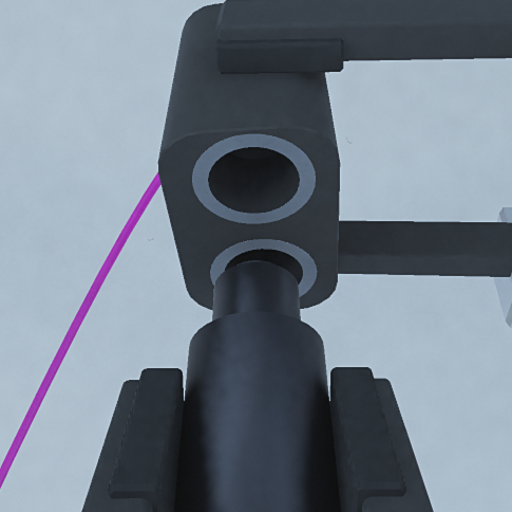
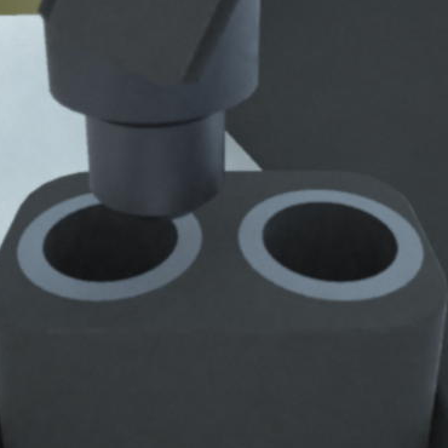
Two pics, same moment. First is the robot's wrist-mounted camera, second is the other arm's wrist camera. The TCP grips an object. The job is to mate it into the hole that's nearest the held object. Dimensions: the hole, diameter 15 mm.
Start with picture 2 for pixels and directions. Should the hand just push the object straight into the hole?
Not yet. Move the object 5.4 mm left. Then guide it straight in.
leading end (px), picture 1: [256, 278]
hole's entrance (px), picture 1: [263, 274]
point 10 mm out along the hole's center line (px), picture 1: [264, 320]
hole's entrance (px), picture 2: [111, 238]
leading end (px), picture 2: [158, 195]
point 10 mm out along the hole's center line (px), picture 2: [106, 158]
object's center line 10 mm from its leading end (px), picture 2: [155, 112]
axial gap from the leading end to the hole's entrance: 4.9 mm
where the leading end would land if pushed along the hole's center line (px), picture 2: [159, 233]
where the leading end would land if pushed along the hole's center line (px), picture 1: [256, 256]
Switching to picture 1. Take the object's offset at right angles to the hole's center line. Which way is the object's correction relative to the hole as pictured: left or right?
Right
